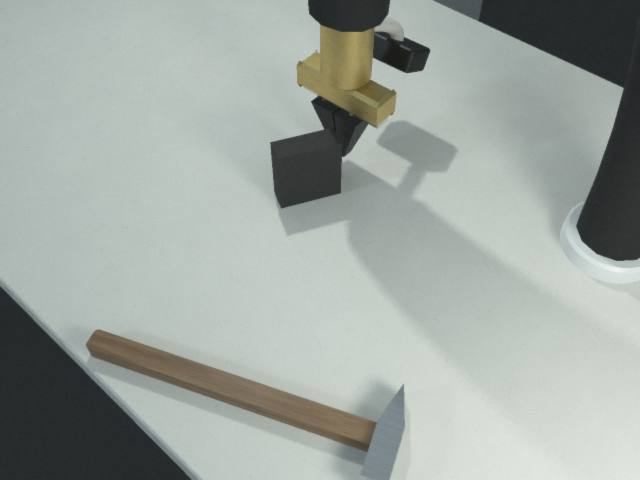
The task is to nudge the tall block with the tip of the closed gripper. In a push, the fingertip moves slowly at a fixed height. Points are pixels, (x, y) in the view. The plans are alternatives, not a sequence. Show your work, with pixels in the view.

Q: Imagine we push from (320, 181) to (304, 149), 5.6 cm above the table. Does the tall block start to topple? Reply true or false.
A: Center of mass: (306, 168)
The push is 5.6 cm up, and the edge of the base is 1.2 cm past the center of mass.
Tipping takes table friction over about 0.2, and most tables have more.
Answer: true

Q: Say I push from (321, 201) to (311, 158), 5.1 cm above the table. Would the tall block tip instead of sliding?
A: Center of mass: (306, 168)
The push is 5.1 cm up, and the edge of the base is 1.2 cm past the center of mass.
Tipping takes table friction over about 0.2, and most tables have more.
Answer: Yes.

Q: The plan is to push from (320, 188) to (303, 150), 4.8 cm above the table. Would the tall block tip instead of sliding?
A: Center of mass: (306, 168)
The push is 4.8 cm up, and the edge of the base is 1.2 cm past the center of mass.
Tipping takes table friction over about 0.2, and most tables have more.
Answer: Yes

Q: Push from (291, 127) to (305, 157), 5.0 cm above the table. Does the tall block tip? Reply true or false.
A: Center of mass: (306, 168)
The push is 5.0 cm up, and the edge of the base is 1.2 cm past the center of mass.
Tipping takes table friction over about 0.2, and most tables have more.
Answer: true
